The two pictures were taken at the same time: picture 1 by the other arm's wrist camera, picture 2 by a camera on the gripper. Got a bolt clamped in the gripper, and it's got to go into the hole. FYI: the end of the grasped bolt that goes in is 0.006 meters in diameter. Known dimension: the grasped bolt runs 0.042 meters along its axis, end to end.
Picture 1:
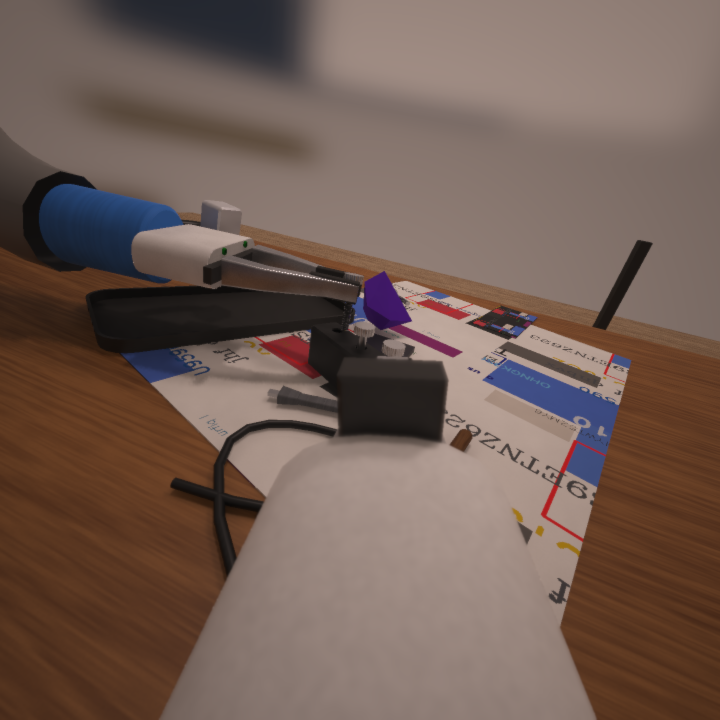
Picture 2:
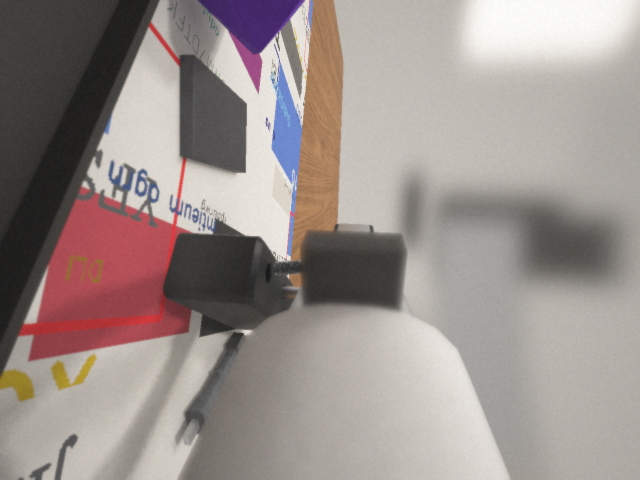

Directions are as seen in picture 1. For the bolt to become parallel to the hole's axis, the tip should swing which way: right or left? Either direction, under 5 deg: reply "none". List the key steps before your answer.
Tip at [344, 330]
30 mm back along its center line: [351, 290]
If it were straight, that would be at [350, 292]
The difference has a component of 0.9 px right
At about 1.38 px/mm, that's 0.9 / 1.38 = 0.7 mm
Its tail end leans asin(0.7 / 30) = 1° that way, so its tip points left
Final answer: none
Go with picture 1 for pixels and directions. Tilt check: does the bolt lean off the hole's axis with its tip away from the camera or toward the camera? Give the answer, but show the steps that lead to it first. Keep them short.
If it were straight, the bolt would be seen about 68° from end-on
It's seen about 75° from end-on
Its tail end leans 75 - 68 = 7° away from the camera, so its tip points toward the camera
Final answer: Toward
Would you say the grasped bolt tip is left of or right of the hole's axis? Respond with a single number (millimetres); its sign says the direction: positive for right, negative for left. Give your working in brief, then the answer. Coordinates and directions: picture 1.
Tip at [344, 330], hole at [337, 330]
Gap along the axis ≈ 1.5 mm
Pushed straight in, it lands at [344, 331]
Its miss has a component of 7.0 px right
Scale that way ≈ 1.31 px/mm
Offset = 7.0 / 1.31 = 5.3 mm
Final answer: 5.3
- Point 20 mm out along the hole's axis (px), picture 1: [340, 305]
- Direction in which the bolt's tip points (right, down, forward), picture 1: [-0.18, 0.92, 0.35]
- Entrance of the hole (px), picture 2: [268, 273]
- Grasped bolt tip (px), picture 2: [275, 268]
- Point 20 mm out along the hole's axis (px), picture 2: [318, 276]
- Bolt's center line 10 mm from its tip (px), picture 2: [299, 266]
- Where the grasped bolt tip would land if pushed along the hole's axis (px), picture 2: [272, 268]
